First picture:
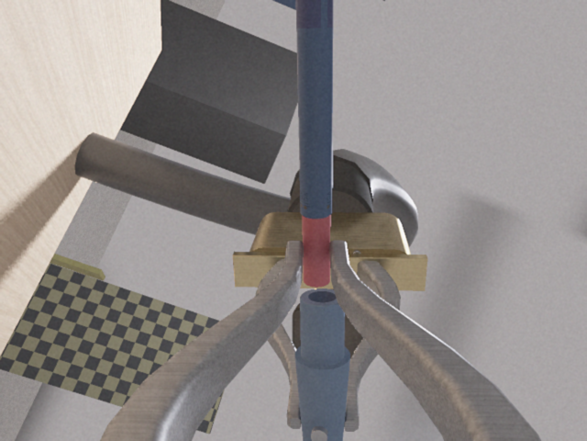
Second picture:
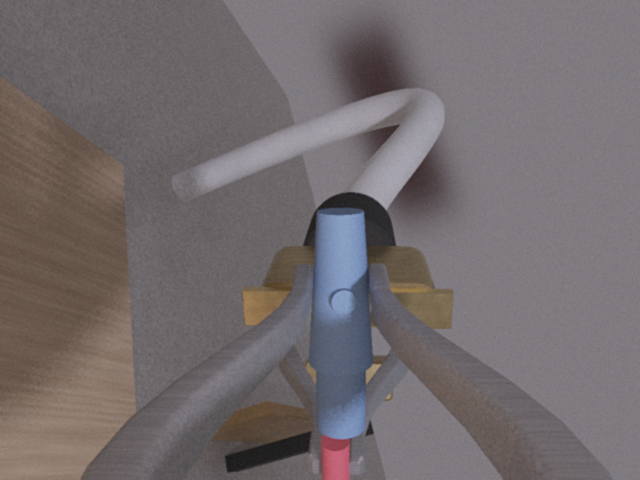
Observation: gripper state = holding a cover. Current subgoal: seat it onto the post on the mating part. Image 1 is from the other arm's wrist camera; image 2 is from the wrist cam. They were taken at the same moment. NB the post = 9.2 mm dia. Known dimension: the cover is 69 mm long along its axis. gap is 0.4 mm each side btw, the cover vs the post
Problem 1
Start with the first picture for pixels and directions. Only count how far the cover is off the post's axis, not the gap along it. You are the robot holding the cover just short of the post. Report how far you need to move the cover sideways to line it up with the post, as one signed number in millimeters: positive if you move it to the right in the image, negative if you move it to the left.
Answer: -1.9 mm

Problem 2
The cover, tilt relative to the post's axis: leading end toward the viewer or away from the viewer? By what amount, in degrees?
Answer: 8° away

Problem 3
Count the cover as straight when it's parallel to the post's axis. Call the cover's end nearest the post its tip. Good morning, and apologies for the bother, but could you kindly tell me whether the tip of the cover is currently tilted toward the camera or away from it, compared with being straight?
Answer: Away
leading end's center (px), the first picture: (322, 296)
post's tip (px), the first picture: (316, 280)
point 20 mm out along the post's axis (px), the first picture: (317, 329)
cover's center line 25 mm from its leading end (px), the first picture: (322, 361)
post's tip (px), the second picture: (335, 440)
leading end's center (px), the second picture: (341, 425)
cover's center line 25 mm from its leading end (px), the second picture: (340, 352)
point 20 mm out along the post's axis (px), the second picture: (334, 389)
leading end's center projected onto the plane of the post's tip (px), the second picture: (341, 440)
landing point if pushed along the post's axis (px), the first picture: (322, 280)

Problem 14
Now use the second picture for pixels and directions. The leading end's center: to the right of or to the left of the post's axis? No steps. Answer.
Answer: right

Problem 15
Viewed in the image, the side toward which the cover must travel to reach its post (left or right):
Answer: Left
